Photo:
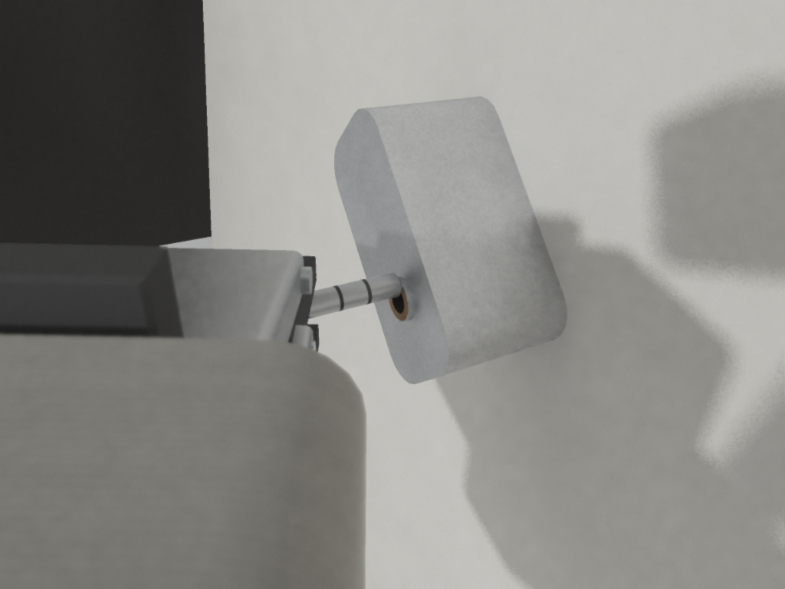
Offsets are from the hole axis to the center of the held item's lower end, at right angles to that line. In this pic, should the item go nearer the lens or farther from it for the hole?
Farther

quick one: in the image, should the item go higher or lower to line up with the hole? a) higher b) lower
b
